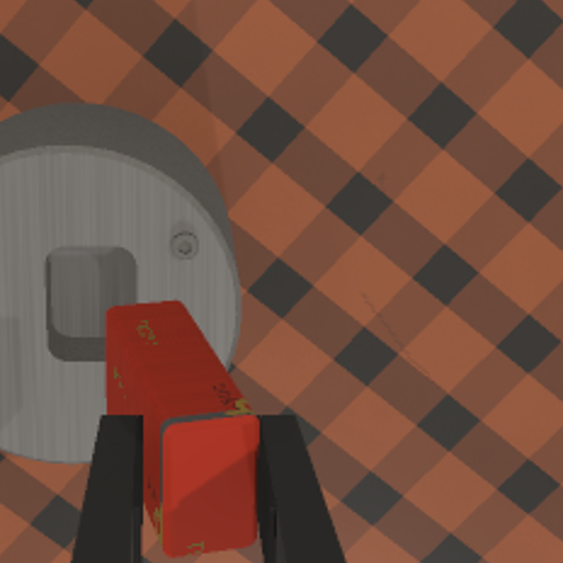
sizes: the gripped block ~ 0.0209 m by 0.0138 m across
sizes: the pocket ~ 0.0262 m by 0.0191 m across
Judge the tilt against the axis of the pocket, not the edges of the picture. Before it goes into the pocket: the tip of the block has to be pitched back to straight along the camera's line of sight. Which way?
Toward the lens
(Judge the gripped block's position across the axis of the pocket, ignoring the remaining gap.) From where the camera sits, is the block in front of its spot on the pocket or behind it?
in front
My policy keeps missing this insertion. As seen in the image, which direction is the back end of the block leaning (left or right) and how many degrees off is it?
Right, 13 degrees
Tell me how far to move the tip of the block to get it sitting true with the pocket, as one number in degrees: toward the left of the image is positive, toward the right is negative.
-13°
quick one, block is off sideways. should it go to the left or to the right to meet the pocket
to the left
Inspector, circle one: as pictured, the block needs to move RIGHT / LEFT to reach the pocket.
Left
